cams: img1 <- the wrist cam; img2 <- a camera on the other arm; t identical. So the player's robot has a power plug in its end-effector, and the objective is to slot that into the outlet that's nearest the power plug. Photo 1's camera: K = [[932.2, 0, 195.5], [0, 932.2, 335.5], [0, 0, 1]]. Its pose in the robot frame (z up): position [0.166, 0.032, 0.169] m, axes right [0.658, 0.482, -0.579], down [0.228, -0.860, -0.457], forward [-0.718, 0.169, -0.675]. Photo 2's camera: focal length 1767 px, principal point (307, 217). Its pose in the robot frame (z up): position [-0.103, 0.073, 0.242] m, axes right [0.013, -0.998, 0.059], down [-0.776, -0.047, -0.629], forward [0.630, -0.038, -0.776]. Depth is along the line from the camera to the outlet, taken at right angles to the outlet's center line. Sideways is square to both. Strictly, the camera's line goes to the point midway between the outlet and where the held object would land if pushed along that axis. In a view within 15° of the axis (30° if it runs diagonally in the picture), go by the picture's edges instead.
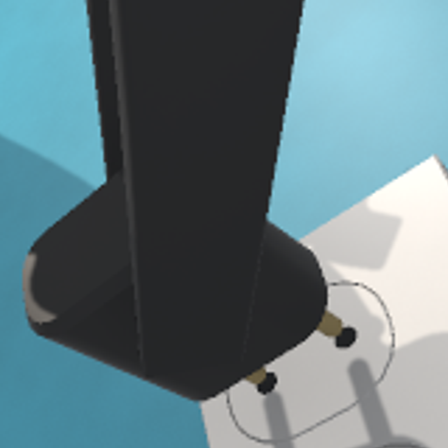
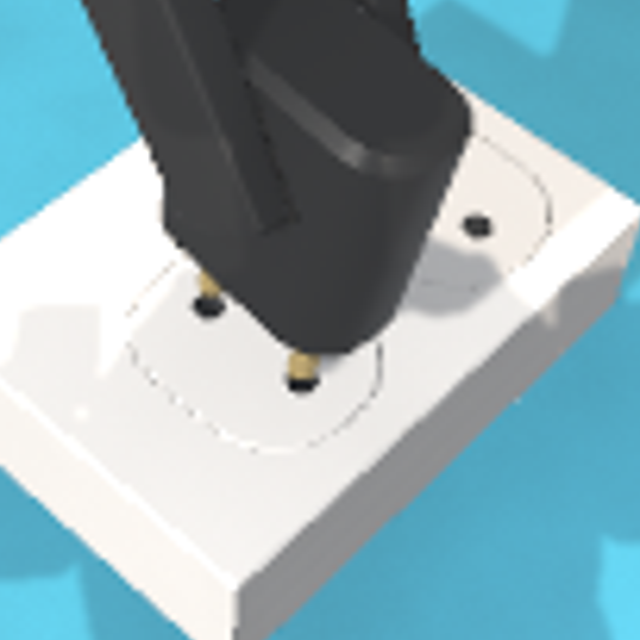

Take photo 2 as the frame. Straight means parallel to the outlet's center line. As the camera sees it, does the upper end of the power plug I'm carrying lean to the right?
Yes
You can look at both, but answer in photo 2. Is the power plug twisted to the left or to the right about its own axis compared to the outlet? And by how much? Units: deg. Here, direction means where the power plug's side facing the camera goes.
left, 2 degrees
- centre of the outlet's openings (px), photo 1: (305, 360)
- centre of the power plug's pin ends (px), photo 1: (295, 352)
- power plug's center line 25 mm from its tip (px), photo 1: (218, 309)
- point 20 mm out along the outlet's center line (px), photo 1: (252, 314)
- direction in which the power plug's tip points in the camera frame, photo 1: [0.63, 0.32, 0.71]
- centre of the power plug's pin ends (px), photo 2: (255, 327)
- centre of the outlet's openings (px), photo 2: (254, 342)
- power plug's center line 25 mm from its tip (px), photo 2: (289, 221)
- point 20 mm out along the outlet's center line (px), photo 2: (259, 260)
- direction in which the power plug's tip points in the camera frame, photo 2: [-0.21, 0.63, 0.75]
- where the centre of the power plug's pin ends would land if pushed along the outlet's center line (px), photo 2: (254, 342)
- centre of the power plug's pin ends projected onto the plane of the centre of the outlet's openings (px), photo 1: (305, 360)
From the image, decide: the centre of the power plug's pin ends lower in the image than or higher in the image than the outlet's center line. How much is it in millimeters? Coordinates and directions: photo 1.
0.0 mm
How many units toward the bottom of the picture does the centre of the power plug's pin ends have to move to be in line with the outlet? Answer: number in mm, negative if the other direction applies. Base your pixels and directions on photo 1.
0.0
